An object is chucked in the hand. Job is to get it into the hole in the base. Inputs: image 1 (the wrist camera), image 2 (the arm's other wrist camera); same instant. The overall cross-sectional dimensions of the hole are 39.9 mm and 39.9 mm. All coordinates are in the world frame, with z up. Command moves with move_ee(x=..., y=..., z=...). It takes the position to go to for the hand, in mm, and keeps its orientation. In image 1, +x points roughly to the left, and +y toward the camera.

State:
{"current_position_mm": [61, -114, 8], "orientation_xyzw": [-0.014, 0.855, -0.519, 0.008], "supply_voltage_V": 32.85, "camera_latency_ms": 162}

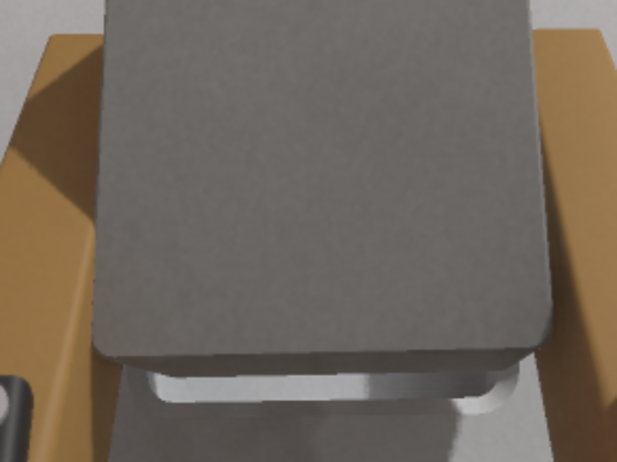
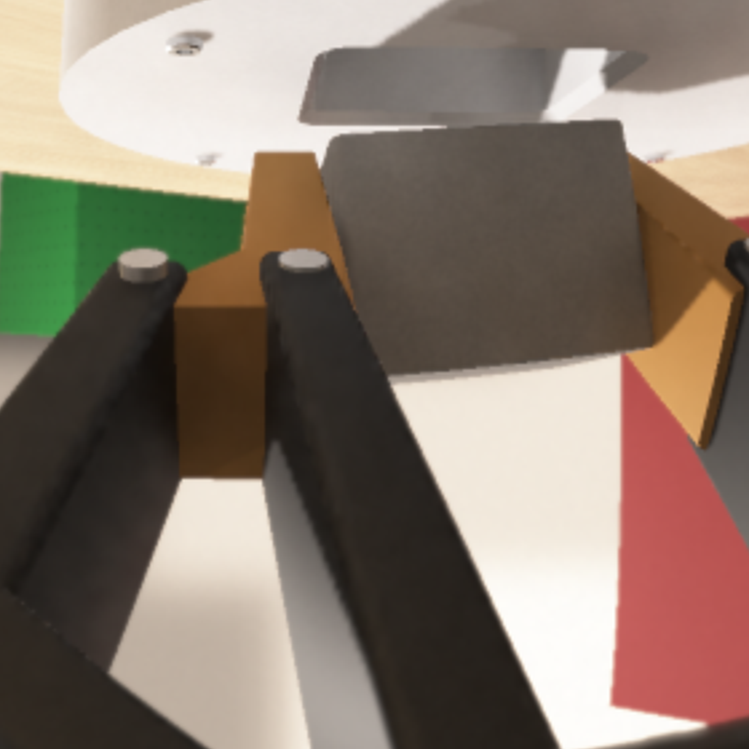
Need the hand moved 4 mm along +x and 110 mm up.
move_ee(x=65, y=-114, z=118)
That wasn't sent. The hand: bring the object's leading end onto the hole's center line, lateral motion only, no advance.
move_ee(x=62, y=-114, z=8)
